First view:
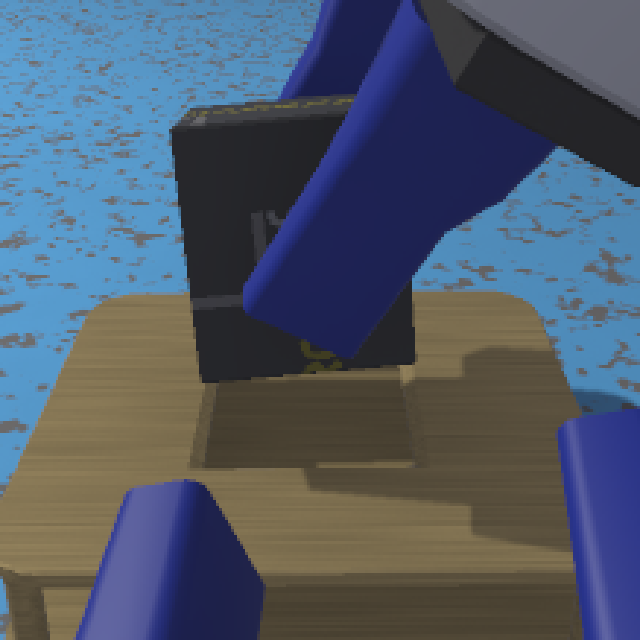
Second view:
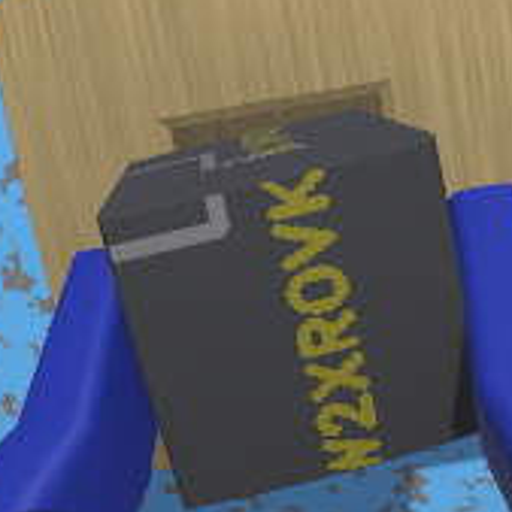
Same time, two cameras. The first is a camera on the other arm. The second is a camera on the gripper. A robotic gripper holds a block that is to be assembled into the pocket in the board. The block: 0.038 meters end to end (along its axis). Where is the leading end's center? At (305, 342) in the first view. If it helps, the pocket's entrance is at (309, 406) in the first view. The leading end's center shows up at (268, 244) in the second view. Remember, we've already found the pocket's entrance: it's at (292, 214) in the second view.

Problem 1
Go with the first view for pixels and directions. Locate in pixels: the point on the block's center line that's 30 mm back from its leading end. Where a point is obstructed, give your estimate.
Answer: (289, 157)
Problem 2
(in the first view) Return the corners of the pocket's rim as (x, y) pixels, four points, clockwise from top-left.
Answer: (220, 361), (400, 360), (415, 459), (202, 461)
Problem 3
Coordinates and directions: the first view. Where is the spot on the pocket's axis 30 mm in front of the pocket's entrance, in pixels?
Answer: (307, 242)
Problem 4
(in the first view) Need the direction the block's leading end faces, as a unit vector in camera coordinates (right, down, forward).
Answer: [0.08, 0.96, 0.28]
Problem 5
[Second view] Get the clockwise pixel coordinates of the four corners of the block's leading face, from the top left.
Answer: (134, 164), (351, 111), (393, 315), (189, 367)
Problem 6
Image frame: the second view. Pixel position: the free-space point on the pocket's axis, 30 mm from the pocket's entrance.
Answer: (285, 288)
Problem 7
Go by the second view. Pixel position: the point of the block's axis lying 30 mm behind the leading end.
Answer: (295, 312)
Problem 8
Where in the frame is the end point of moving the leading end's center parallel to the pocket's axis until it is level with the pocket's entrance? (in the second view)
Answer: (273, 215)
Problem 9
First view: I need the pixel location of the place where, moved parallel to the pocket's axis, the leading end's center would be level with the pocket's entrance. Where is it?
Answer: (307, 415)
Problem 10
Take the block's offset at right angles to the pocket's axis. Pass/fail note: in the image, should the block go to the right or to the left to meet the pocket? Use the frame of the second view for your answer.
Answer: To the right
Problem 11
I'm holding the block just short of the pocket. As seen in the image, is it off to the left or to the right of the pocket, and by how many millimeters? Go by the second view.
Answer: To the left, 2.9 mm
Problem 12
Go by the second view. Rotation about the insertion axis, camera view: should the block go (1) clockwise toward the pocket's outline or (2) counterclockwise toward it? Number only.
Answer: 1
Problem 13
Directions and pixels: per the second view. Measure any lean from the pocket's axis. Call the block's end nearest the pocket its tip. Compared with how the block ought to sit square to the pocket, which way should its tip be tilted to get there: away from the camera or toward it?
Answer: Toward it
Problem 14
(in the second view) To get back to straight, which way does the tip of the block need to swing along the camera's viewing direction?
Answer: Toward the camera
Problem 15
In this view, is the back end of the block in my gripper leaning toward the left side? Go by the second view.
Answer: No
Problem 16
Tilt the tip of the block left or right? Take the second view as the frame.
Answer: Right
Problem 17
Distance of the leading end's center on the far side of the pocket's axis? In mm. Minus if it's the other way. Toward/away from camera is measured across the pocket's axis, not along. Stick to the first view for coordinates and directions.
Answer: -2.9
